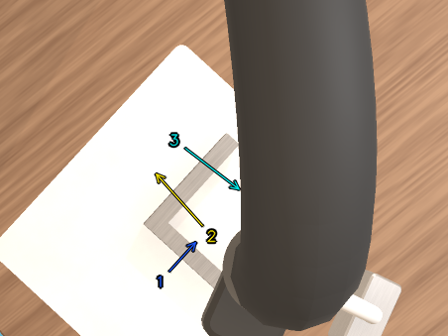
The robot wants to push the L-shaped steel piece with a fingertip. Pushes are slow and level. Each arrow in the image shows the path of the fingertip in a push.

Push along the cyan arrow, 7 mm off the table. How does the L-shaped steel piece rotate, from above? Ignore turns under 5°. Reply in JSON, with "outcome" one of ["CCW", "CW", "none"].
{"outcome": "CW"}

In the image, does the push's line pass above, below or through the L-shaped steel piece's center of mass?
Above it

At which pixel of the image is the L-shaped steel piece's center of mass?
(191, 214)

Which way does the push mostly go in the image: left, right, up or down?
right

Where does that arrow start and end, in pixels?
From (185, 148) to (238, 189)
